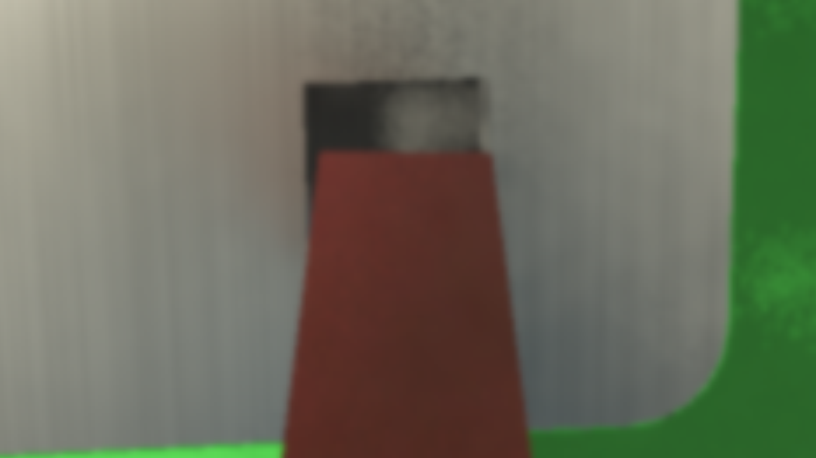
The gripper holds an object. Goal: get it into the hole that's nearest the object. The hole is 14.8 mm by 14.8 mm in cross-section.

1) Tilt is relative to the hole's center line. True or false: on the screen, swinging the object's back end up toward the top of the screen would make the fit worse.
False
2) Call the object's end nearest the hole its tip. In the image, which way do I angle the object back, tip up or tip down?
Tip down
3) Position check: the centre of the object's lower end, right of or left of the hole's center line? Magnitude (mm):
0 mm
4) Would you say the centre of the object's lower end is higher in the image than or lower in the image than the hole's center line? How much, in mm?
Lower, 3 mm
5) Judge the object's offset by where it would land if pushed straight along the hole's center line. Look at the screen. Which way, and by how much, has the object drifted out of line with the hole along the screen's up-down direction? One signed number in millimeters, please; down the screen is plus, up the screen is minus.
+3 mm
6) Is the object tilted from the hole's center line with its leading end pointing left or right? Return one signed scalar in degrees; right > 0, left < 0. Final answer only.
6
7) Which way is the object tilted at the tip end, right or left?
Right
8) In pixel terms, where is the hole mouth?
(397, 172)
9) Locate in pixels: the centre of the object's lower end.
(406, 234)
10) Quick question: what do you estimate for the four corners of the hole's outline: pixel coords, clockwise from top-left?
(302, 83), (489, 76), (490, 259), (308, 266)
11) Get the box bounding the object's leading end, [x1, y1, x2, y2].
[320, 151, 492, 315]
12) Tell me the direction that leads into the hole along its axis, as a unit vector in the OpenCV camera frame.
[-0.10, -0.35, 0.93]
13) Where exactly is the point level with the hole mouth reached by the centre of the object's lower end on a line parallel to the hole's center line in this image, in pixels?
(395, 208)
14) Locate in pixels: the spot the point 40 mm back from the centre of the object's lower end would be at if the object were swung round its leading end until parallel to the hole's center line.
(469, 386)
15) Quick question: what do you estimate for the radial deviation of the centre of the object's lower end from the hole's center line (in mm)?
3 mm
